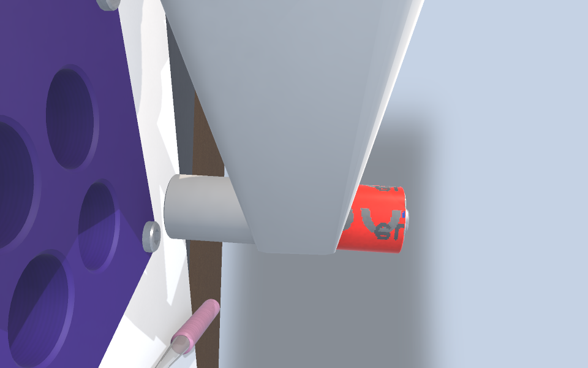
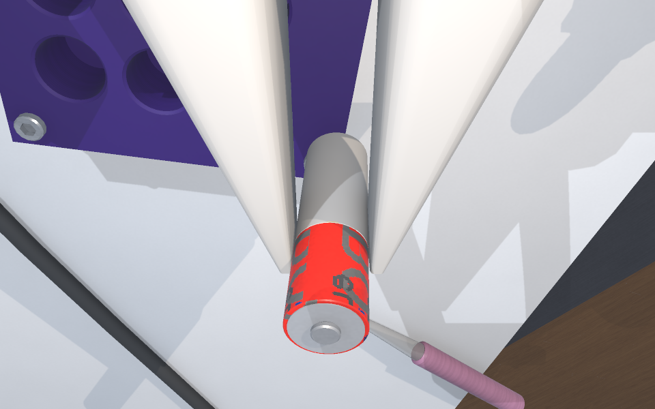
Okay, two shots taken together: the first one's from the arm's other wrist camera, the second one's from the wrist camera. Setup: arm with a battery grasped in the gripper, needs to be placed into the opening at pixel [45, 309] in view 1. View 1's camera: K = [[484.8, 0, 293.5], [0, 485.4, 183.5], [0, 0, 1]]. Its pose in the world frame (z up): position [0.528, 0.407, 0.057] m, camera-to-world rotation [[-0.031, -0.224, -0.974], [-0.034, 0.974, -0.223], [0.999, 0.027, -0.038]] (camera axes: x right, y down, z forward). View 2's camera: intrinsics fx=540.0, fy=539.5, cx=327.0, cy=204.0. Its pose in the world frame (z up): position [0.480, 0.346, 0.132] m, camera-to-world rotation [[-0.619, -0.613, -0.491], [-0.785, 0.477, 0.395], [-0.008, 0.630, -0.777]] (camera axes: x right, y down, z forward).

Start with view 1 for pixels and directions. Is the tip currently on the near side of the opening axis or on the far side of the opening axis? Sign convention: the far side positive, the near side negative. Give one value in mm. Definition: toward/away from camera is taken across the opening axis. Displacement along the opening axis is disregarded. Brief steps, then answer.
View 1: tip at (173, 206), opening at (45, 309)
View 2: tip at (337, 157), opening at (159, 82)
Let g be the gap along the axis, d the offset away from view 1's camera, and s the offset downward in view 1
s ≈ -18.0 mm
In view 1 it looks 22.0 mm out along the axis: 0.88 g + 0.47 d + 0.06 s = 22.0
In view 2 it looks 42.2 mm across the axis (right is positive): 0.98 d - 0.2 s = 42.2
Solving: g = 5.2 mm, d = 39.4 mm
So: +39.4
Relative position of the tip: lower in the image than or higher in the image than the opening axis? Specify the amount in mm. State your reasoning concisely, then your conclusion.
Tip at (173, 206), opening at (45, 309)
Gap along the axis ≈ 5.4 mm
Pushed straight in, it lands at (149, 205)
Its miss has a component of 101.2 px toward the top of the picture
Scale that way ≈ 5.63 px/mm
Offset = 101.2 / 5.63 = 18.0 mm
So: higher, 18.0 mm
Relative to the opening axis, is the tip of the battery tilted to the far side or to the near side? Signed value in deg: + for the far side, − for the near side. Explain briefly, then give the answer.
Tip at (173, 206)
50 mm back along its center line: (401, 220)
If it were straight, that would be at (400, 212)
The difference has a component of 1.1 px to the near side
At about 0.91 px/mm, that's 1.1 / 0.91 = 1.2 mm
Its back end leans asin(1.2 / 50) = 1° that way, so its tip points to the far side
So: +1
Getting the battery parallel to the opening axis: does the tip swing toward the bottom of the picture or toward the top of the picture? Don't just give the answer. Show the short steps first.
Tip at (173, 206)
50 mm back along its center line: (401, 220)
If it were straight, that would be at (400, 212)
The difference has a component of 8.0 px toward the bottom of the picture
At about 4.62 px/mm, that's 8.0 / 4.62 = 1.7 mm
Its back end leans asin(1.7 / 50) = 2° that way, so its tip points toward the top of the picture
So: down
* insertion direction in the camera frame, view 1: [-1.00, -0.03, 0.04]
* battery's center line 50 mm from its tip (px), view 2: (325, 329)
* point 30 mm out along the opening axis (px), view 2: (118, 158)
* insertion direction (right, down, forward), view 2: [0.01, -0.63, 0.78]
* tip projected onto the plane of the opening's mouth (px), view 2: (336, 145)
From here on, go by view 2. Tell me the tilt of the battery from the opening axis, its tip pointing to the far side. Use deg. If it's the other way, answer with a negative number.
-1
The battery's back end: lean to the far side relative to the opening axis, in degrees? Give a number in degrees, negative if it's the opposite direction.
+1
